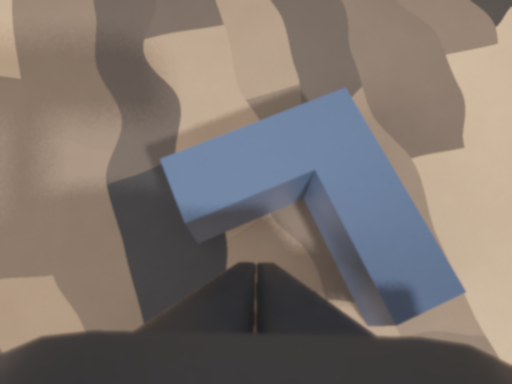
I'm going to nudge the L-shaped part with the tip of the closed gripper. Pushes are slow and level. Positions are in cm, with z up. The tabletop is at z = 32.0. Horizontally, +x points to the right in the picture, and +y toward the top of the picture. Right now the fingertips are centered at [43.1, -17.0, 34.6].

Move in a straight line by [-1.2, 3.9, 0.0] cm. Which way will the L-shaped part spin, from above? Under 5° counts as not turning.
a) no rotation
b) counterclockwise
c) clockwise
c

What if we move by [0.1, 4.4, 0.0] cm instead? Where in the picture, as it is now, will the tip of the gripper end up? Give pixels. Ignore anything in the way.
[259, 139]
